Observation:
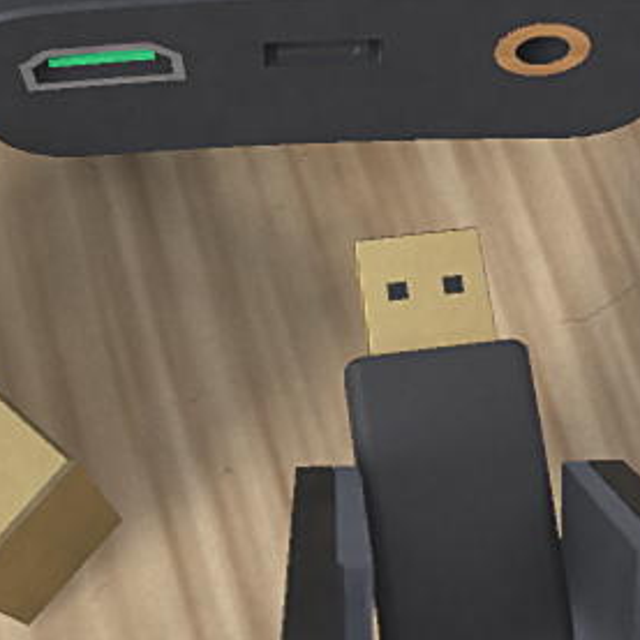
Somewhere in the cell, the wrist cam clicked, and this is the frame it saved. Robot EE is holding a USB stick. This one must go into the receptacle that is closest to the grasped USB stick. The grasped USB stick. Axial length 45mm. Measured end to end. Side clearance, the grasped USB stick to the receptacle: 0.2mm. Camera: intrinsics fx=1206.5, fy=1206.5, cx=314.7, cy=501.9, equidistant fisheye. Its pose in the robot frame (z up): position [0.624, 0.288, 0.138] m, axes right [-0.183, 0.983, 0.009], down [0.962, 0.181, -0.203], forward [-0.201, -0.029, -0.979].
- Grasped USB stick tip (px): (414,241)
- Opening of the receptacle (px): (323,53)
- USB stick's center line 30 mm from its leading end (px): (462,546)
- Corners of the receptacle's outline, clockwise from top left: (263,42), (384,38), (381,63), (264,67)
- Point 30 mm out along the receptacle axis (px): (340,319)
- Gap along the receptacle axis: 22.3 mm
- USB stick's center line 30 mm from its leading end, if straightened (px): (438,547)
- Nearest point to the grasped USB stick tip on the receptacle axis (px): (335,245)
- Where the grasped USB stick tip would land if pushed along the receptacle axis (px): (397,48)

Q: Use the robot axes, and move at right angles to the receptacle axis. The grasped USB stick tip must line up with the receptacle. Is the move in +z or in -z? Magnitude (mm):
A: -z, 0.4 mm

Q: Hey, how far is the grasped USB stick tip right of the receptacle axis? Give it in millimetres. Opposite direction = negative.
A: 7.7

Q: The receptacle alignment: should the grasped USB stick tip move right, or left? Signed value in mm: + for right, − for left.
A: -7.7

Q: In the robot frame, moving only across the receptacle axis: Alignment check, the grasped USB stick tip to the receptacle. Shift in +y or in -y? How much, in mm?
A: -y, 7.5 mm

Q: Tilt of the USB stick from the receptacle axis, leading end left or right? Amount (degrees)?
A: Left, 4°

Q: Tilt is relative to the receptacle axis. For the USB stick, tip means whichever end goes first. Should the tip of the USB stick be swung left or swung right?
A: It should be swung right.

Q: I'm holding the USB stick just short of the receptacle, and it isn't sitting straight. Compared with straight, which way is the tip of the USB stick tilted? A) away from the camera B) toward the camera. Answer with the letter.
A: B

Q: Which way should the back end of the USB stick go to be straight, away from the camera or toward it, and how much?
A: Toward the camera, 2 degrees.

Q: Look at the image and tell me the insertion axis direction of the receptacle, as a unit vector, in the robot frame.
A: [-0.97, -0.23, 0.00]

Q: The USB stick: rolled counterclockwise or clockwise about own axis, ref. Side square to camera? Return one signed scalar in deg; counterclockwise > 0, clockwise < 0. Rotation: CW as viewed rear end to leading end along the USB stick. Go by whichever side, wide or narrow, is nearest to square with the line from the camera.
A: -7

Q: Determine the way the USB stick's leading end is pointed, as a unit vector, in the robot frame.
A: [-0.95, -0.31, 0.03]
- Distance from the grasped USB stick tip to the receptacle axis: 7.7 mm
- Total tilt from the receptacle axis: 5°
